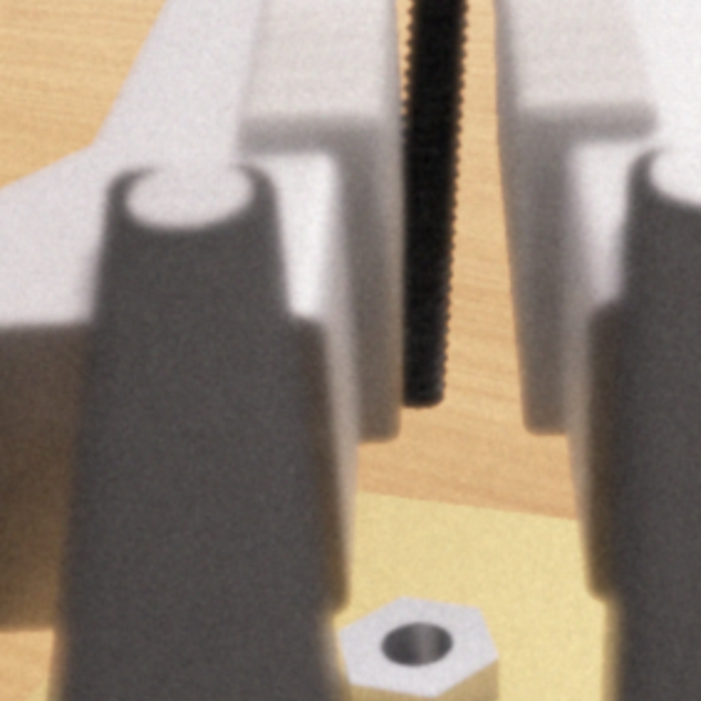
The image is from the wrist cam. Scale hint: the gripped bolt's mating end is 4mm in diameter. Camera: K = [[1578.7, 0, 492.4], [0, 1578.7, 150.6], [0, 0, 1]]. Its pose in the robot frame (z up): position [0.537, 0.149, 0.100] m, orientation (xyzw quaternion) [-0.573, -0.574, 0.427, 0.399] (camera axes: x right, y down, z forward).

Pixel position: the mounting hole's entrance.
[417, 644]
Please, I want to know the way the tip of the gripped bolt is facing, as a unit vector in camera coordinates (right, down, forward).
[-0.07, 0.96, 0.26]
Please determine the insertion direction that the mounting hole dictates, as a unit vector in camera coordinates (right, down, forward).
[0.03, 0.95, 0.32]
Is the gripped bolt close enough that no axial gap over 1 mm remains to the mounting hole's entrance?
no
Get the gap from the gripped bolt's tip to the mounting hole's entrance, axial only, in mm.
18.6 mm
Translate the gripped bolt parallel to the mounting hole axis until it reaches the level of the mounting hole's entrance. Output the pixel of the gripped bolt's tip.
[428, 641]
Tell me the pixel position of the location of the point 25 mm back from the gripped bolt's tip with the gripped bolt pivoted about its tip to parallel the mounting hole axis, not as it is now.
[395, 22]
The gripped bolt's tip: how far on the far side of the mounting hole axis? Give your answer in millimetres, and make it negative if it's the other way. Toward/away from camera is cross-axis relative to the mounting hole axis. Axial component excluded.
0.2
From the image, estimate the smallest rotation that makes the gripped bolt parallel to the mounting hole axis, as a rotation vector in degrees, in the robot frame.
[6, 3, 0]
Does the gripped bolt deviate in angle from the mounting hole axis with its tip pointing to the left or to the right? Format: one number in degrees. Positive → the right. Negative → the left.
-6
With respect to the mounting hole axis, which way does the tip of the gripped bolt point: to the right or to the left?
left
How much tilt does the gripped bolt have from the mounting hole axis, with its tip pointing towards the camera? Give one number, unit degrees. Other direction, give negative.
3
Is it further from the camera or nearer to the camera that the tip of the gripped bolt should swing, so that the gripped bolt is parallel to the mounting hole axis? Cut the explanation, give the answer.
further
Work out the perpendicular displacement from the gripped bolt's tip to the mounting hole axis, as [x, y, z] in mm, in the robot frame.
[0.2, -0.7, 0.0]
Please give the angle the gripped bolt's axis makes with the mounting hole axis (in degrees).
7 degrees
